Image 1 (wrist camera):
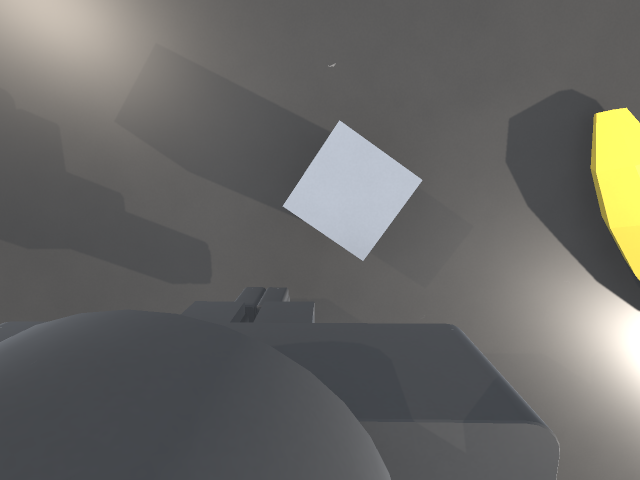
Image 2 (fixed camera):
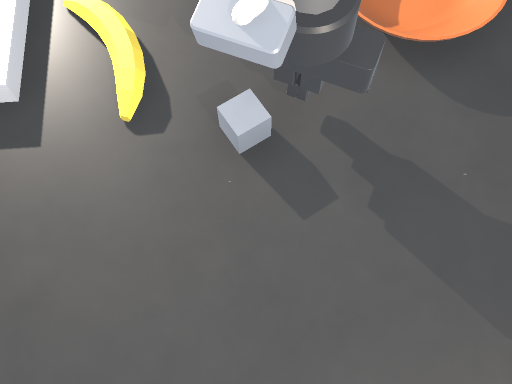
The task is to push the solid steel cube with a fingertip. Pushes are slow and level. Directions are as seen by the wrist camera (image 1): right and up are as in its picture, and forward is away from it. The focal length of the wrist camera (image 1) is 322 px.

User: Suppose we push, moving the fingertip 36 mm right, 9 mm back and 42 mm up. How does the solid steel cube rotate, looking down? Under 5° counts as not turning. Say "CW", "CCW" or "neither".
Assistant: CCW
